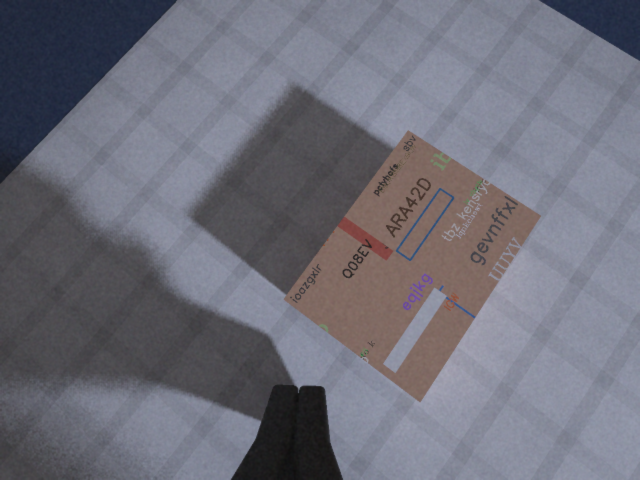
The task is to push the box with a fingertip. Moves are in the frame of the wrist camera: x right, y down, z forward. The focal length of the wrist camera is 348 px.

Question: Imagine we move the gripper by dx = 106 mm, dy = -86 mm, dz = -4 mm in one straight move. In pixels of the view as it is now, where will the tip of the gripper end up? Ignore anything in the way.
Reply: [603, 169]

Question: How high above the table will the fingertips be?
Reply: 24 mm

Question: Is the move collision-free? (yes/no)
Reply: no
